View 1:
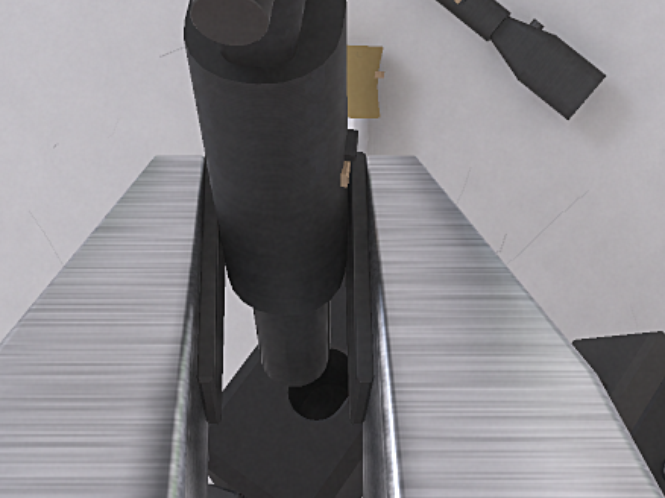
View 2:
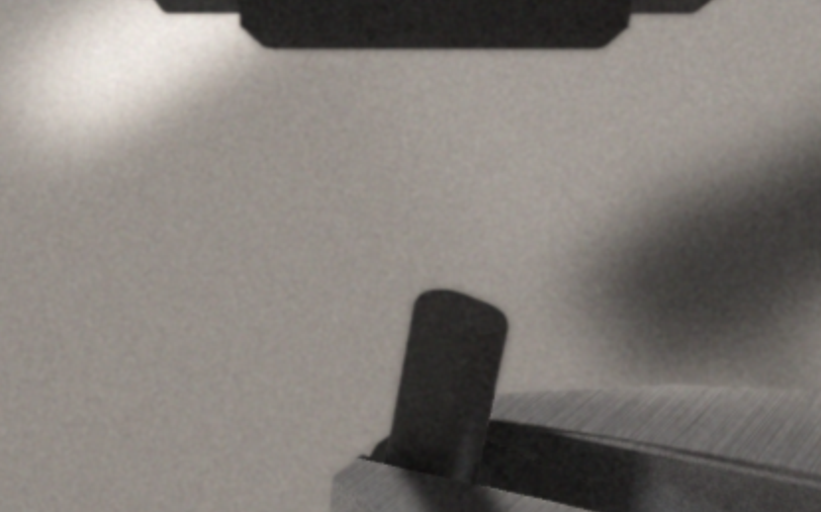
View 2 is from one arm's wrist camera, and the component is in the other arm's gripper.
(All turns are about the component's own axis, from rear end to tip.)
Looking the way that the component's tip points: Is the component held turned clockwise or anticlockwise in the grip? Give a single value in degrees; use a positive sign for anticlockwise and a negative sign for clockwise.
-8.0

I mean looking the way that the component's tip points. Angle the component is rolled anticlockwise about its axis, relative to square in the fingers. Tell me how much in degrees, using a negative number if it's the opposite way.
-8.0

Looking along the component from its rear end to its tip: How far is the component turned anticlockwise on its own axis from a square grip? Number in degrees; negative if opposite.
-8.0
